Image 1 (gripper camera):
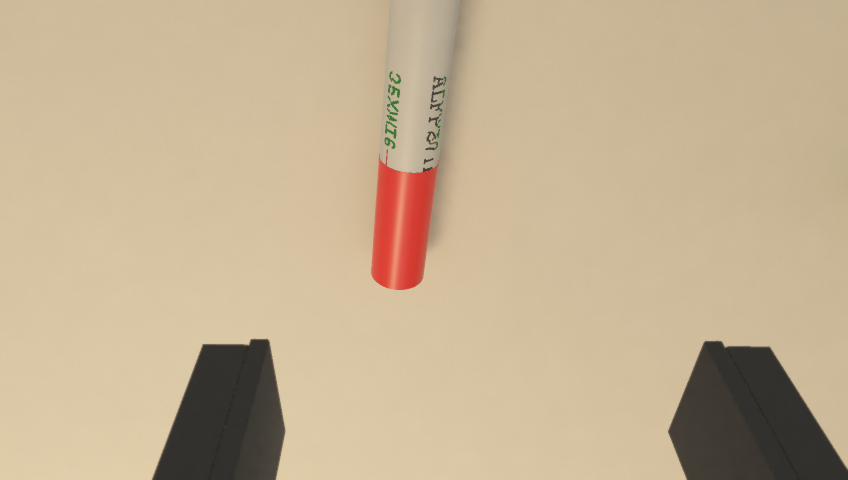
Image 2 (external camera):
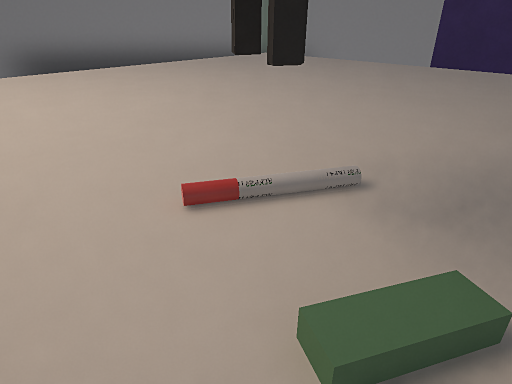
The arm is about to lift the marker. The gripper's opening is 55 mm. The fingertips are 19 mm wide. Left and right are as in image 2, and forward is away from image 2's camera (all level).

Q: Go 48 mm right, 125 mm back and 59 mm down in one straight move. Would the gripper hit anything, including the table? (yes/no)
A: no
